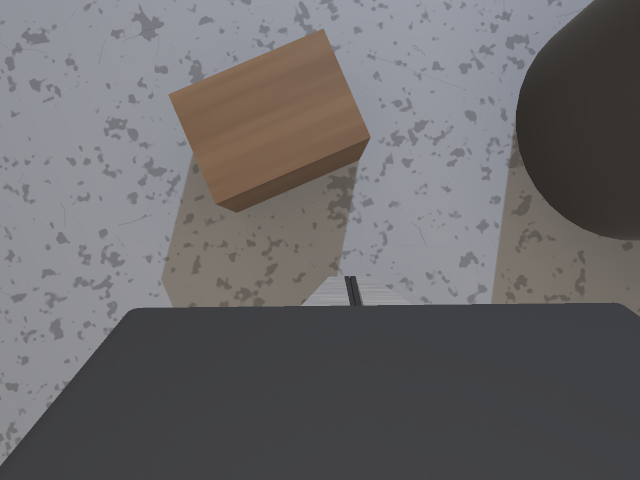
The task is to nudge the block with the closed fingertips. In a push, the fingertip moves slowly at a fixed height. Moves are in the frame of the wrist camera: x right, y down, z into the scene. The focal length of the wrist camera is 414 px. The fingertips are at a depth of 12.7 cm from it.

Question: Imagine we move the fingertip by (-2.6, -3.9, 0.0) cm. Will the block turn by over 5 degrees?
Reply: Yes.

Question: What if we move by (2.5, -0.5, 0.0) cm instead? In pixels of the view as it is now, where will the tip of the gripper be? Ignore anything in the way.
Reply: (429, 281)
